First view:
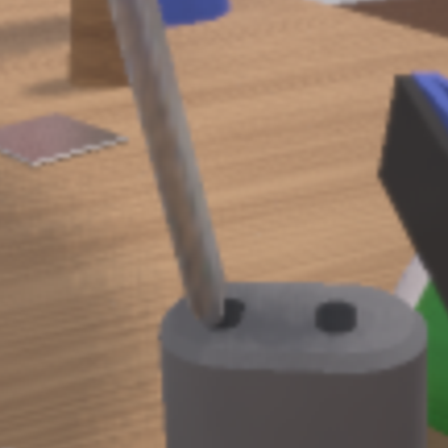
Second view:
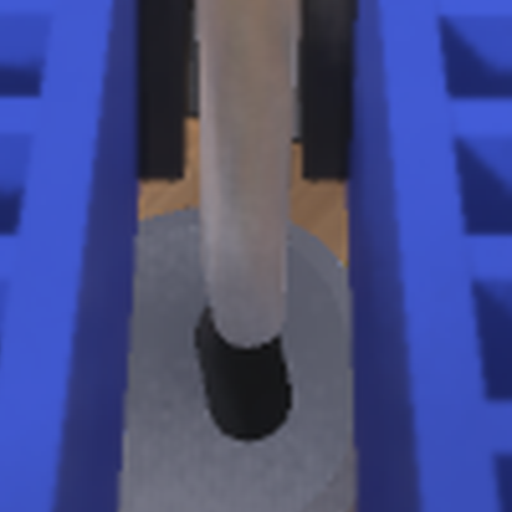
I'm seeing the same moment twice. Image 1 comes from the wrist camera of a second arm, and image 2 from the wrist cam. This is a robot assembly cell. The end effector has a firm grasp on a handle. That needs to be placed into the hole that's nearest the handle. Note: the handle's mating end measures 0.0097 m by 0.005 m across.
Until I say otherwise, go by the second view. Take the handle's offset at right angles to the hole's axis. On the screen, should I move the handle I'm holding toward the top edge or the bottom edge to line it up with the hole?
bottom

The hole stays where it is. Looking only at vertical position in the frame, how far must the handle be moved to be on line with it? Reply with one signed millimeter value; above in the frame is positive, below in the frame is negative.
-4.0 mm

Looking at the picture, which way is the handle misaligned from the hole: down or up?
Up

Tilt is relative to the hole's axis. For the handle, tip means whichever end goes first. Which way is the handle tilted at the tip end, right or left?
Left

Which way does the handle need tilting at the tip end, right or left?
Right

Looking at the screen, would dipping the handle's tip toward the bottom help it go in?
No

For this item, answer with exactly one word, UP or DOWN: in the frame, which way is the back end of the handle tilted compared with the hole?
UP
